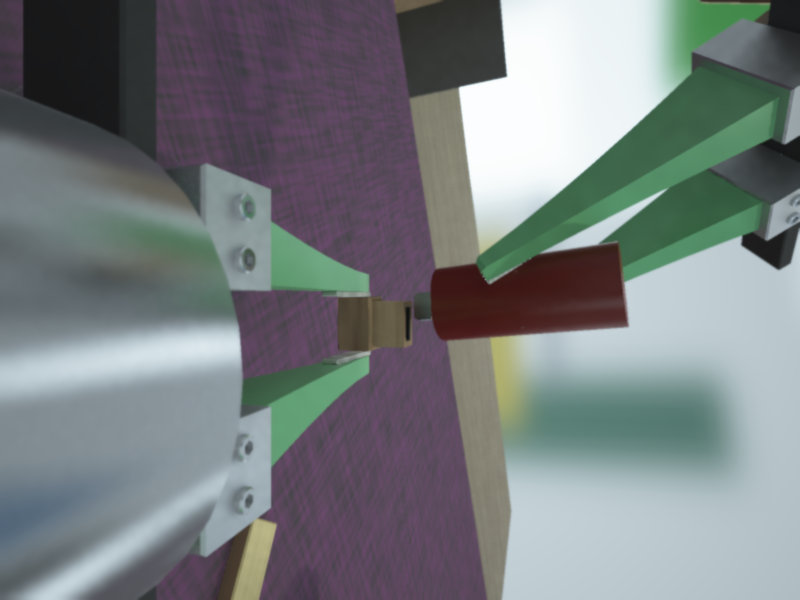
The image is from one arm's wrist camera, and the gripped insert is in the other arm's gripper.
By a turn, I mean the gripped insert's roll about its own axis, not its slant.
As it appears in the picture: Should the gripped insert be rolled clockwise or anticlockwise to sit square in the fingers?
clockwise
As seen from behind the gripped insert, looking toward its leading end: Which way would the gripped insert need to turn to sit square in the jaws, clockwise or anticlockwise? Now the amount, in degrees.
24° clockwise
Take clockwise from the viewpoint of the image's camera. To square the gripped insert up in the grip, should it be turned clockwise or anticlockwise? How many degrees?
24° clockwise
